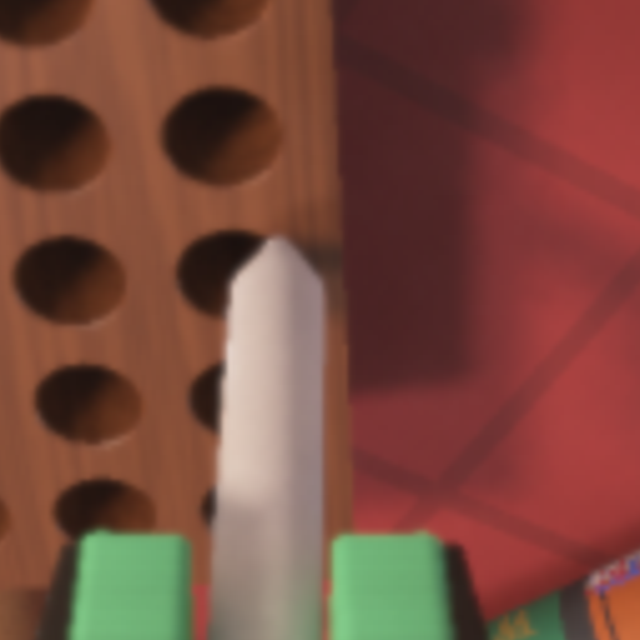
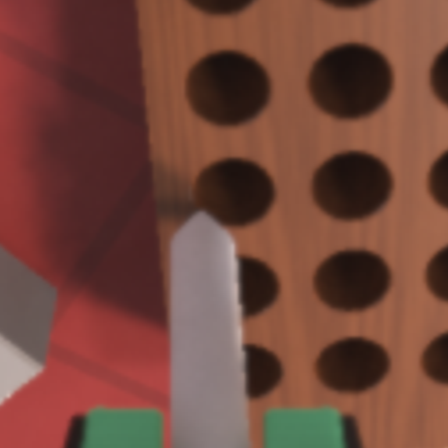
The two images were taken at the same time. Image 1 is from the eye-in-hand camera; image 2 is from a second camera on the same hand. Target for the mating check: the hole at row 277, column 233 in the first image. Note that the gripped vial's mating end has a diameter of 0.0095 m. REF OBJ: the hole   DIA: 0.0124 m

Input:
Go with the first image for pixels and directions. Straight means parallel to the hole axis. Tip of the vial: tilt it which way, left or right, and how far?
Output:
2° to the left

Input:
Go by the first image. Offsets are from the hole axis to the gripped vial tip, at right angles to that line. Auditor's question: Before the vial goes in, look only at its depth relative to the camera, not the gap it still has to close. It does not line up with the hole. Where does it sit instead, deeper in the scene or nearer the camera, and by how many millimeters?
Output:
Nearer the camera, 4.3 mm

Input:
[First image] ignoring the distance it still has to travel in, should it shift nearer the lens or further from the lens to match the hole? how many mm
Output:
further from the lens, 4.3 mm

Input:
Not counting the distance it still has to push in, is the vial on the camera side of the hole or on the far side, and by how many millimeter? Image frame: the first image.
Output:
On the camera side, 4.3 mm.

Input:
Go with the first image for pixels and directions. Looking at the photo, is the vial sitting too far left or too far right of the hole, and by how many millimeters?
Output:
Too far right, 4.9 mm

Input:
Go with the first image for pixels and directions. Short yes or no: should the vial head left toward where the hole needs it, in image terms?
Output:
Yes

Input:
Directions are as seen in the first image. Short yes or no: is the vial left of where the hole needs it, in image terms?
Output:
No
